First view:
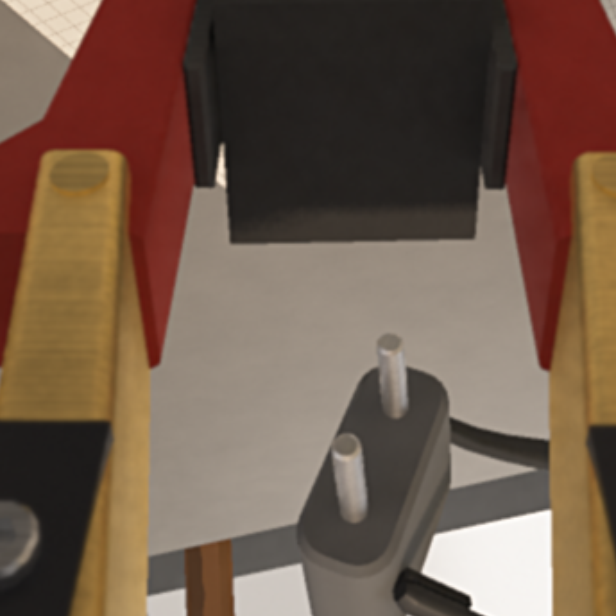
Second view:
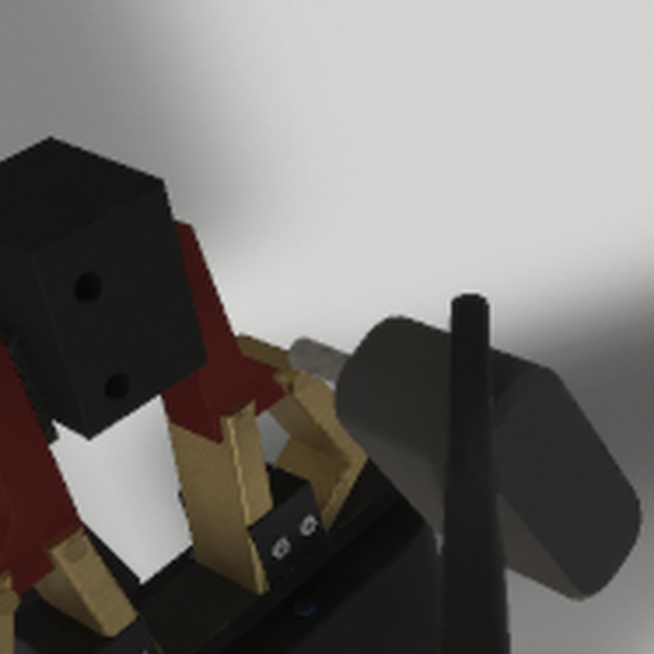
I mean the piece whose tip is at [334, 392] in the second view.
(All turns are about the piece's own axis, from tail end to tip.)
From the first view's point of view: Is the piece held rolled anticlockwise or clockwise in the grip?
clockwise
